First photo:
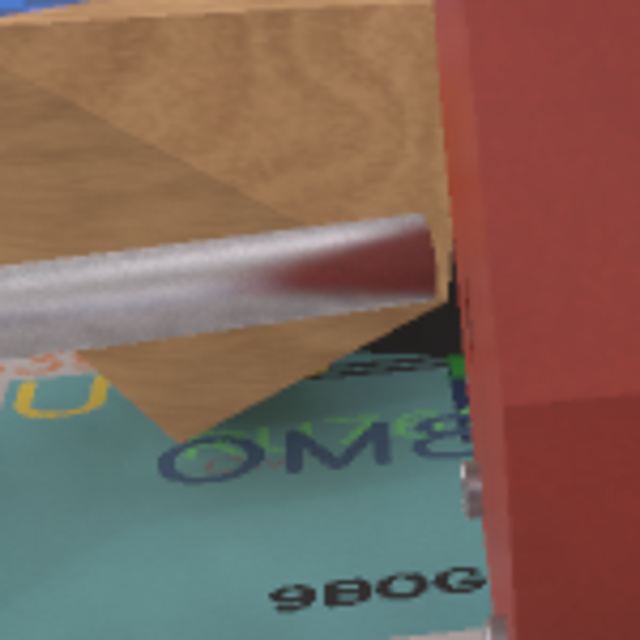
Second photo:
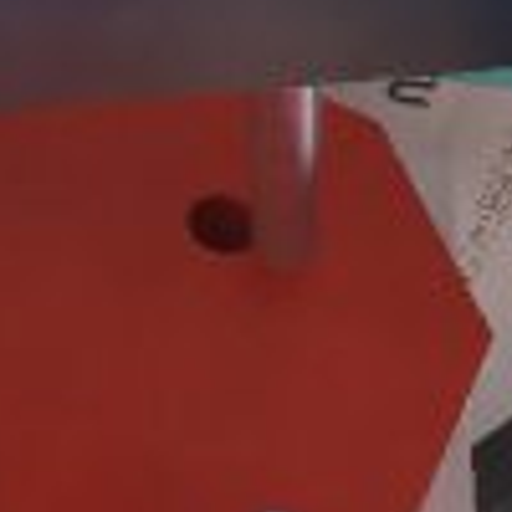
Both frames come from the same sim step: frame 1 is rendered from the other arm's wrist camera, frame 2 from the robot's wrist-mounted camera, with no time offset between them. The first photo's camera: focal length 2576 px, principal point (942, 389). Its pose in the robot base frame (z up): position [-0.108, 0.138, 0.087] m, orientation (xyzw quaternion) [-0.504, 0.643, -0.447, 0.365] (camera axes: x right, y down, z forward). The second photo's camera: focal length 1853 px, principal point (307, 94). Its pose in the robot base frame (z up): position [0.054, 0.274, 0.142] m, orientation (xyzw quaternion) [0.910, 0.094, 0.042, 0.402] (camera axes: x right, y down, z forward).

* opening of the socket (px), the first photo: (469, 321)
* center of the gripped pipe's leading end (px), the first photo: (425, 257)
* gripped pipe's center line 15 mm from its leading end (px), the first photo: (220, 284)
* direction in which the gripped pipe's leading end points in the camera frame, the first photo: [0.91, -0.15, 0.39]
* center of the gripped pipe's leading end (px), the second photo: (285, 243)
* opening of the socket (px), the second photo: (223, 223)
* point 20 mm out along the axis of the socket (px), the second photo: (261, 88)
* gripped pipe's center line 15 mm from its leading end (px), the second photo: (284, 141)
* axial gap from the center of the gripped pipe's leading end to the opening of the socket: 3 mm
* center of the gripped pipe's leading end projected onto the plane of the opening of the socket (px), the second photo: (280, 259)
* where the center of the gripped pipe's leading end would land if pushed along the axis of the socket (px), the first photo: (461, 254)

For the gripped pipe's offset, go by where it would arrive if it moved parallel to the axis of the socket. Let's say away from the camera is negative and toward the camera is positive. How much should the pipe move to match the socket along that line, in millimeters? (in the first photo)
+4 mm

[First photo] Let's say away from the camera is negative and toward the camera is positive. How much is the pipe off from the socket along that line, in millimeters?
-4 mm

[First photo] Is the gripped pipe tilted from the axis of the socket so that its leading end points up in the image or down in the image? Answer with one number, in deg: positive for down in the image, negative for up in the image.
-3

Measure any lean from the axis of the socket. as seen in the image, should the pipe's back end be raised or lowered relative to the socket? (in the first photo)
it should be raised.

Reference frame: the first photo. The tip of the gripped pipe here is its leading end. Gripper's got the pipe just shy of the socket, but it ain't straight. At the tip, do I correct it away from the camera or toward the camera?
Toward

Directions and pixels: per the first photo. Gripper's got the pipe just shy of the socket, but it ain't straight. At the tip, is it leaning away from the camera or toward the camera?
Away

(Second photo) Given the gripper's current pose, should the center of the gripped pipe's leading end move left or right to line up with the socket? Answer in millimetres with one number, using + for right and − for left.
-6

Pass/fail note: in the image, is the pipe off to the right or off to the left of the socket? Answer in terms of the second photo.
Off to the right

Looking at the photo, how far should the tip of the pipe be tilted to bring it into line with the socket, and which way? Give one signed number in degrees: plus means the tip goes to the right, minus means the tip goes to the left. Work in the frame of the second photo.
-11°

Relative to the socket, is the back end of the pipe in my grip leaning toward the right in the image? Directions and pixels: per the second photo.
No
